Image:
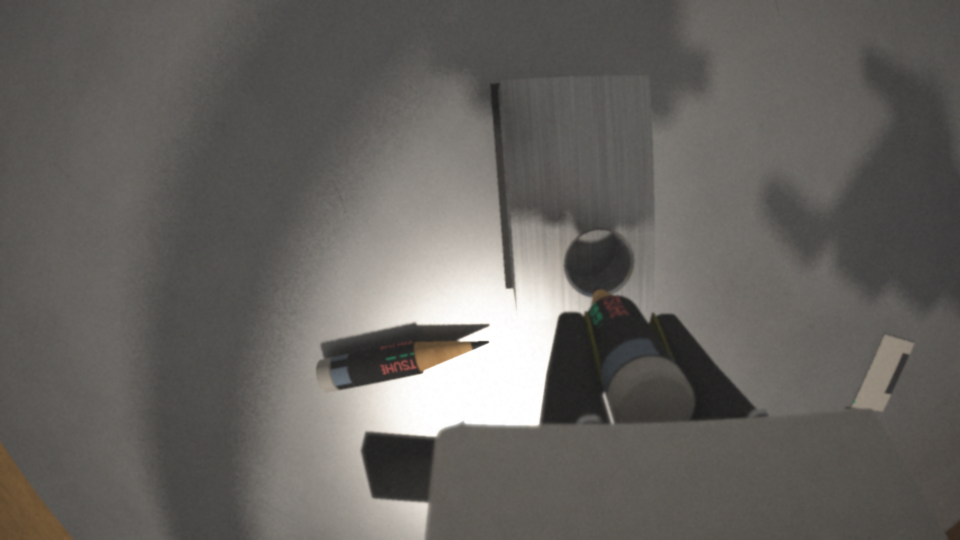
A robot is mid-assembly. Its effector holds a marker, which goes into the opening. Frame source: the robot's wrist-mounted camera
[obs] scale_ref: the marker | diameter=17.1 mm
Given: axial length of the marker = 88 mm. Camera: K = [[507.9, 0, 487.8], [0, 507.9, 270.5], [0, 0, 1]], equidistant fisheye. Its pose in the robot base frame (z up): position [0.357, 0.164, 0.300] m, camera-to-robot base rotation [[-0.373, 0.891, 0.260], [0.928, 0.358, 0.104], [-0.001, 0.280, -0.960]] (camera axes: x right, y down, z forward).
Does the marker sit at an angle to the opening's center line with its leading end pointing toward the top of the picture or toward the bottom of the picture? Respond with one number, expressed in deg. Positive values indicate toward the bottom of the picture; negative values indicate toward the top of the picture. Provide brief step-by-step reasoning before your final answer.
Leading end at (596, 289)
50 mm back along its center line: (622, 341)
If it were straight, that would be at (633, 348)
The difference has a component of 7.1 px toward the top of the picture
At about 3.44 px/mm, that's 7.1 / 3.44 = 2.1 mm
Its tail end leans asin(2.1 / 50) = 2° that way, so its leading end points toward the bottom of the picture
So: +2

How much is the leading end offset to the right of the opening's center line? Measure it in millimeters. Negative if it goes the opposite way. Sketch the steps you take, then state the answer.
Leading end at (596, 289), opening at (599, 263)
Gap along the axis ≈ 2.4 mm
Pushed straight in, it lands at (595, 287)
Its miss has a component of 2.8 px left
Scale that way ≈ 2.7 px/mm
Offset = 2.8 / 2.7 = 1.0 mm
So: -1.0

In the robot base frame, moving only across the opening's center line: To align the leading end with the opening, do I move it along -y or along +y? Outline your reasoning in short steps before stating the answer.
Move right ≈ 1.0 mm, along [-0.37, 0.93, 0.00]
Move toward the bottom of the picture ≈ -9.1 mm, along [0.93, 0.37, 0.00]
y: 1.0 × 0.93 + -9.1 × 0.37 = -2.4 mm
So: -y

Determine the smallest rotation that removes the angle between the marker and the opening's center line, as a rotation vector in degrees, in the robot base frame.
[-4, 1, 0]

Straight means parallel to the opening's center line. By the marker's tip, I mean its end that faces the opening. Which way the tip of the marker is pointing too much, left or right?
It points too much to the right.

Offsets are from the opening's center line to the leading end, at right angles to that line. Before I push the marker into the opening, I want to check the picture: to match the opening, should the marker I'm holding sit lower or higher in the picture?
higher

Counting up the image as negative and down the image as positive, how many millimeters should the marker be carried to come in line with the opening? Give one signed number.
-9.1 mm

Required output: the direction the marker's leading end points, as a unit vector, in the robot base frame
[0.01, 0.08, -1.00]

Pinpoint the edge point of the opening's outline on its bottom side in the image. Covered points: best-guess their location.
(597, 295)

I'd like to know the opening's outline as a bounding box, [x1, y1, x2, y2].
[566, 230, 631, 295]

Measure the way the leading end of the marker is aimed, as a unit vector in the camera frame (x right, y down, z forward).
[0.07, -0.24, 0.97]
